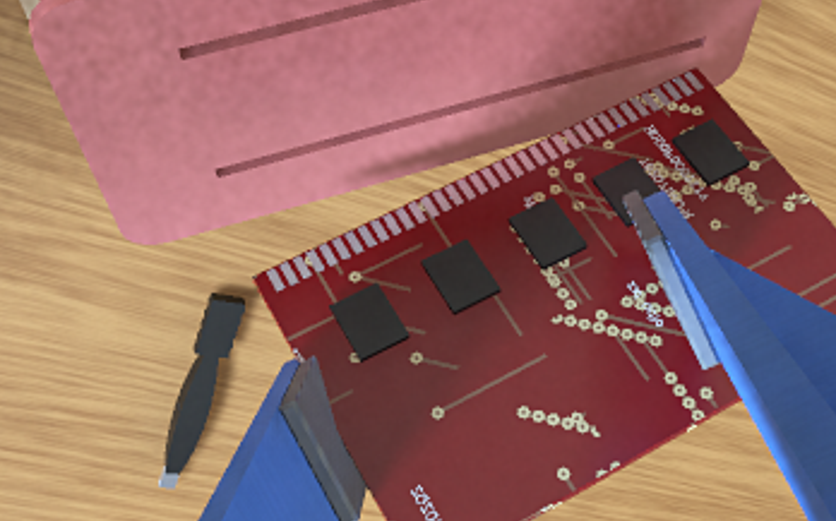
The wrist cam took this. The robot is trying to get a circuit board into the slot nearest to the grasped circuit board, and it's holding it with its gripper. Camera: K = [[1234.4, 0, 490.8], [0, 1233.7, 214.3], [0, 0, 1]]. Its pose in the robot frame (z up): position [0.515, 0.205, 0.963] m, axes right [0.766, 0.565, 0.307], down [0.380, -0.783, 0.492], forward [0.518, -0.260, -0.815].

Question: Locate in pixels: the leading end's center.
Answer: (486, 168)

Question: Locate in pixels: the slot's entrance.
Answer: (470, 105)

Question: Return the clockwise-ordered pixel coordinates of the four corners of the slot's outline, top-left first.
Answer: (221, 167), (700, 38), (697, 47), (224, 176)

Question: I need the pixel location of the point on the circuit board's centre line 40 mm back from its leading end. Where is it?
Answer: (640, 384)

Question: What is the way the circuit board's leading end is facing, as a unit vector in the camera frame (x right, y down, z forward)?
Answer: [-0.51, -0.73, 0.47]

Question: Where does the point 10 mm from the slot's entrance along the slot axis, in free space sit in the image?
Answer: (492, 159)

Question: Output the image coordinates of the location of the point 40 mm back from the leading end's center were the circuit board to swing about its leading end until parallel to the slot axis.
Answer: (587, 413)

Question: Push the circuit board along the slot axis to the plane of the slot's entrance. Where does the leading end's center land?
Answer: (468, 122)

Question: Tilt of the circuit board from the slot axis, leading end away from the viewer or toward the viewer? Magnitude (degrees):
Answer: 0°

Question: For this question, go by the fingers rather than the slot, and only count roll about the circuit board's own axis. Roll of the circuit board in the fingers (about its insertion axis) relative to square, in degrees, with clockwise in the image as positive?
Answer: 19°

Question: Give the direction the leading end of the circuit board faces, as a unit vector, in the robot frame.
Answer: [-0.42, 0.16, -0.89]

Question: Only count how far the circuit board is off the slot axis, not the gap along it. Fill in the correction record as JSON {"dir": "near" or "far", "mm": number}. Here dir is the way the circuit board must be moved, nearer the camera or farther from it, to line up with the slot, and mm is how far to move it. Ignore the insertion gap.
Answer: {"dir": "near", "mm": 4.3}

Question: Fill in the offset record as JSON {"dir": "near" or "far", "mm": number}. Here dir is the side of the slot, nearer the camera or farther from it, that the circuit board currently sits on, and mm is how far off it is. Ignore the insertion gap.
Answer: {"dir": "far", "mm": 4.3}

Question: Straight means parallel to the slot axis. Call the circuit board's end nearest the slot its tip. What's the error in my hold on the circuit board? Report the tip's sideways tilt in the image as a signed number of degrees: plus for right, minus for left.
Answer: -11°

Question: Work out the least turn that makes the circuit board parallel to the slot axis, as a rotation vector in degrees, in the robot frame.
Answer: [9, -5, -5]

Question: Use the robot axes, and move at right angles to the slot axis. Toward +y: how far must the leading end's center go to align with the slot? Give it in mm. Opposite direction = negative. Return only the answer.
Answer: 3.0
